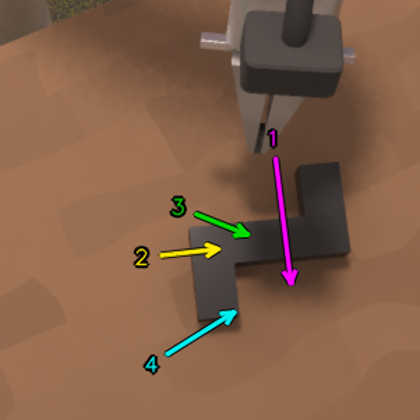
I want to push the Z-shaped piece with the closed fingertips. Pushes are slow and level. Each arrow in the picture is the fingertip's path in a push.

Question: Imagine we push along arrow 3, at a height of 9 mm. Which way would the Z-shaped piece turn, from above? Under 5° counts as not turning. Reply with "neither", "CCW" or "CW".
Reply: CCW
